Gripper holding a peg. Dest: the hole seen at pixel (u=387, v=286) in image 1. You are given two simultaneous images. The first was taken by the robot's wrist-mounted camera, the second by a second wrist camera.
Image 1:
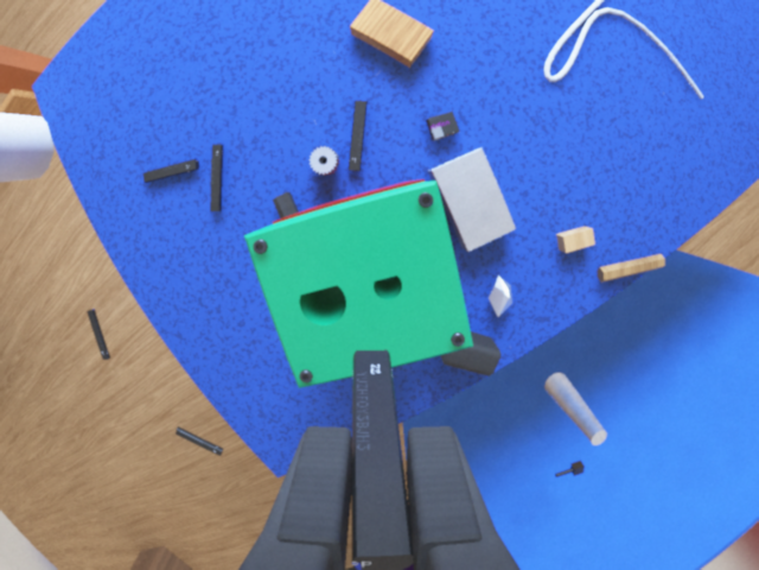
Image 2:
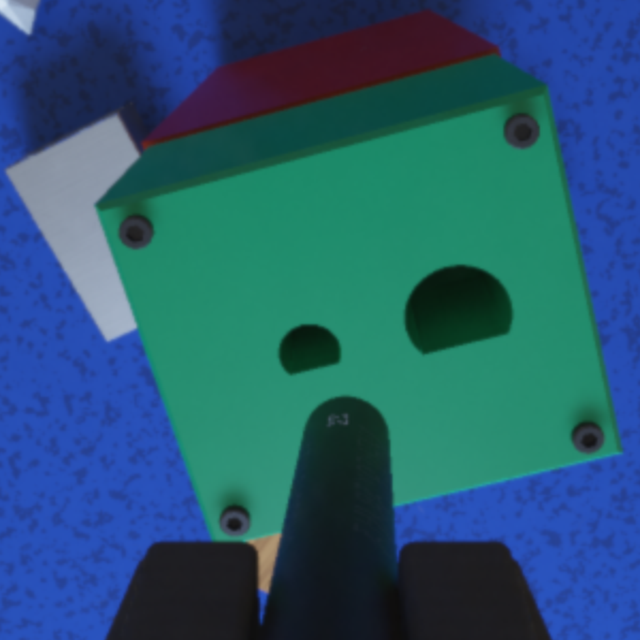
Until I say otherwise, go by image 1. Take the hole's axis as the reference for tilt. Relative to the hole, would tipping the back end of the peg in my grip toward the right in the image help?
No

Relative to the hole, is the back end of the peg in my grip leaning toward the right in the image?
Yes

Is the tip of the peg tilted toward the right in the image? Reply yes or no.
no

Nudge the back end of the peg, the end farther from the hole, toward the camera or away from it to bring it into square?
Toward the camera

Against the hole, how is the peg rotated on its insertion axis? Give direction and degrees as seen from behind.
Clockwise 15°

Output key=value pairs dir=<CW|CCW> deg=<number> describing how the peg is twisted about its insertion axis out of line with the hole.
dir=CW deg=15

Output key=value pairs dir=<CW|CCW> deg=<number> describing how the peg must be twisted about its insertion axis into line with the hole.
dir=CCW deg=15

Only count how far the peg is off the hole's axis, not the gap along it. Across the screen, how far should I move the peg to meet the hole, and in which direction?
5 mm to the right

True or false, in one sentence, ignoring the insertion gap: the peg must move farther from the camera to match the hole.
False, it must not move farther from the camera.

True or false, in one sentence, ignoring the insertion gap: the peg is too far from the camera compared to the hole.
True, it is too far from the camera.

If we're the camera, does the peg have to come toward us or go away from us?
toward us
